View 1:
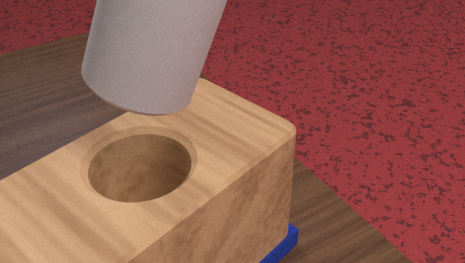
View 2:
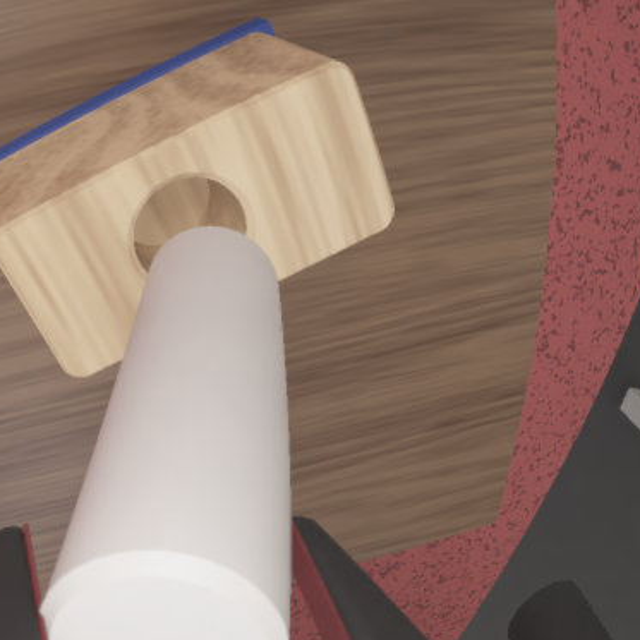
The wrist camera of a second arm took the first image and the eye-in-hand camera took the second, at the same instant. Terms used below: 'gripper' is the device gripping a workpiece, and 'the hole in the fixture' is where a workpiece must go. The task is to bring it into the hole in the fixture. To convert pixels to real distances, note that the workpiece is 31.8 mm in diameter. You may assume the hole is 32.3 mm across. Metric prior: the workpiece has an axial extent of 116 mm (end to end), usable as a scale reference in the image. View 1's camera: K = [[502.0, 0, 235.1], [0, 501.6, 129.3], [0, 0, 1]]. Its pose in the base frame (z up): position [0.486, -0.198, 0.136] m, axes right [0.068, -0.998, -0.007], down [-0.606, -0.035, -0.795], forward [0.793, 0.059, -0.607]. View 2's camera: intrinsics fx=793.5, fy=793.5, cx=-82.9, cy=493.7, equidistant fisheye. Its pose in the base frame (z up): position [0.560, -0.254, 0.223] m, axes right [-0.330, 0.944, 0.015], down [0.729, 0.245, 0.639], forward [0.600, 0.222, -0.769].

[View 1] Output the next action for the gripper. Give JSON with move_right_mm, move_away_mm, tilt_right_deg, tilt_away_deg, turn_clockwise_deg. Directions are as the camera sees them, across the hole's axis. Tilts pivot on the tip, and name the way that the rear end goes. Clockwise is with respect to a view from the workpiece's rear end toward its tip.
{"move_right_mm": -2.4, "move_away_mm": -3.2, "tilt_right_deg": -22, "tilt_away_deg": -1, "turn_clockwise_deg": 0}
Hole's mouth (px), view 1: (139, 160)
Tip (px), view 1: (136, 87)
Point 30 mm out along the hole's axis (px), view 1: (126, 78)
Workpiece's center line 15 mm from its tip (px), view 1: (150, 41)
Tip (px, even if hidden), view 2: (213, 286)
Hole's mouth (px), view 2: (193, 236)
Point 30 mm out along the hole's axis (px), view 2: (233, 285)
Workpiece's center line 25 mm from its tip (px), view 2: (208, 331)
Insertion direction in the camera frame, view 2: [-0.02, -0.64, 0.77]
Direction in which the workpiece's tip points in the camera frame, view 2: [0.35, -0.60, 0.72]
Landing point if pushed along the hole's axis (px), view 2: (182, 247)
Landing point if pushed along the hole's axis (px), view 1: (146, 153)
